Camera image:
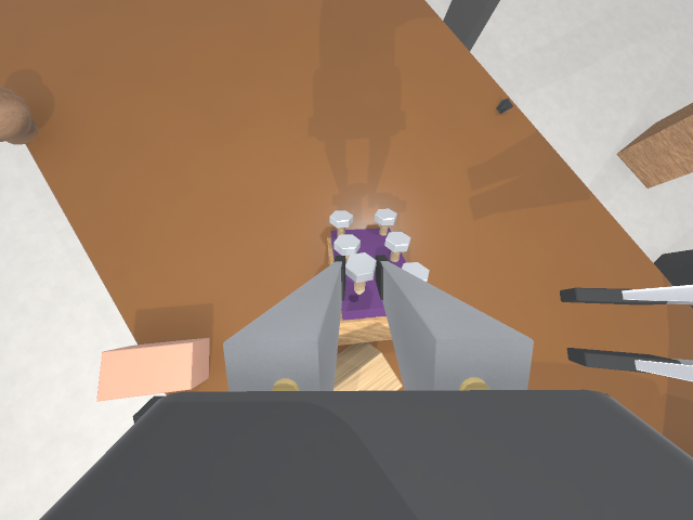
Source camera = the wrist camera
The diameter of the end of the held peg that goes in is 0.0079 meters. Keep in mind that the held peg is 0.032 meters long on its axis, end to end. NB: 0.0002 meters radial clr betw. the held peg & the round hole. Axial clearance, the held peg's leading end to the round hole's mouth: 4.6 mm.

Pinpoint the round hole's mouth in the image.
(353, 297)
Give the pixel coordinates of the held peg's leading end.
(359, 292)
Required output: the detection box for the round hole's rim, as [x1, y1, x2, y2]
[348, 293, 359, 302]
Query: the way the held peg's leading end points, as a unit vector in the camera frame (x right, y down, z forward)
[-0.01, 0.72, 0.69]
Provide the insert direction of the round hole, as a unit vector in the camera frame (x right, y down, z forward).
[-0.04, 0.78, 0.63]
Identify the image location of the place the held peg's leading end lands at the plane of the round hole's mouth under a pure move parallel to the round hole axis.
(358, 297)
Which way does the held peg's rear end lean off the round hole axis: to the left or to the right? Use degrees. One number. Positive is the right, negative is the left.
-1.0
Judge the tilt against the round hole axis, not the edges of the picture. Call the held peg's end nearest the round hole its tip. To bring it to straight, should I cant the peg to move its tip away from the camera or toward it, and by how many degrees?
Tip toward the camera, 4.9°
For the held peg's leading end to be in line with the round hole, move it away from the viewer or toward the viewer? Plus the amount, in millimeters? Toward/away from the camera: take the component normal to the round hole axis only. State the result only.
1.3 mm toward
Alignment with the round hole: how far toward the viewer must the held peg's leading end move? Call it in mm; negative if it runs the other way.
1.3
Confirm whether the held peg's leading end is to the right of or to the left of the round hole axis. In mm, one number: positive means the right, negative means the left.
3.8
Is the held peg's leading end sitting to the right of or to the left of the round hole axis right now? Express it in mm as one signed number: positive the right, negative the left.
3.8
